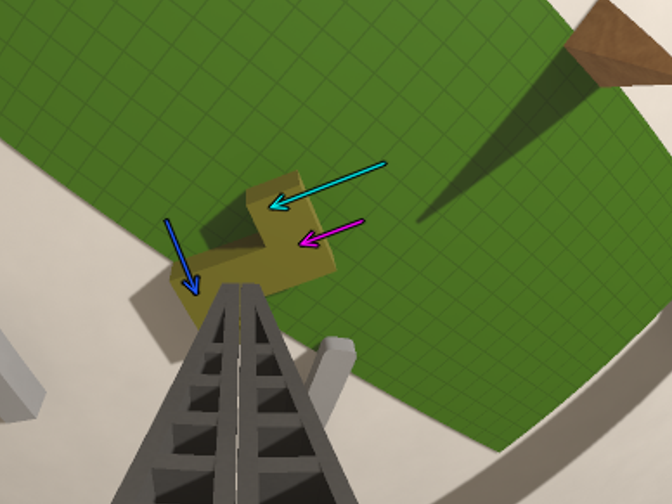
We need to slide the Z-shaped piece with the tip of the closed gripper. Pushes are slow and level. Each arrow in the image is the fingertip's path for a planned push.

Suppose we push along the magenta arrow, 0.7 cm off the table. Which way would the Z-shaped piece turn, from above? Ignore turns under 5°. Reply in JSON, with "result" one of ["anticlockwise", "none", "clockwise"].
{"result": "none"}
